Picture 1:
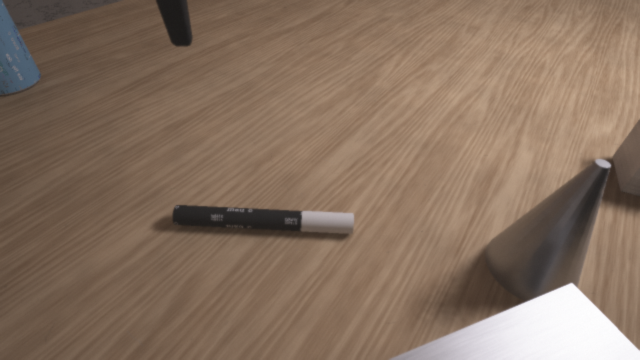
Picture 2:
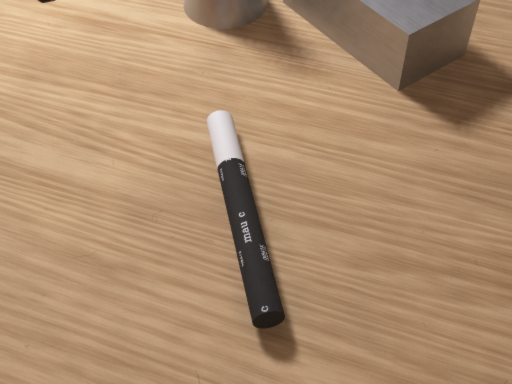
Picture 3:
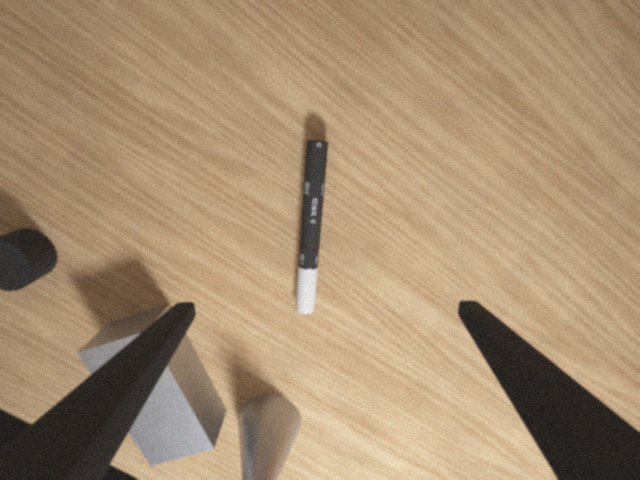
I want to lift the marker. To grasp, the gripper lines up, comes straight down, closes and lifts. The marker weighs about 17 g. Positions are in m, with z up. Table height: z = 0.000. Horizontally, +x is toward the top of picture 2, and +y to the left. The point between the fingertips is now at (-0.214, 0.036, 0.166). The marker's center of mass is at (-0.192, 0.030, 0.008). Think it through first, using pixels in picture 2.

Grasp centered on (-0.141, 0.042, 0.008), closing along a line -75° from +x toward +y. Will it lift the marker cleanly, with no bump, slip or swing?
Open fingertips: (140, 157) and (303, 123)
Their height above the table: 0.008 m
Way in: clear.
The fingers overlap it by 0.008 m from their tips.
Width at the pads: 0.016 m
Once gripped, the pads press on it about 5° from head-on.
Weight: about 17 g
Center of mass: (241, 207), 0.053 m horizontally from the middle of where it's gripped
The pads can hold that.
Answer: Yes
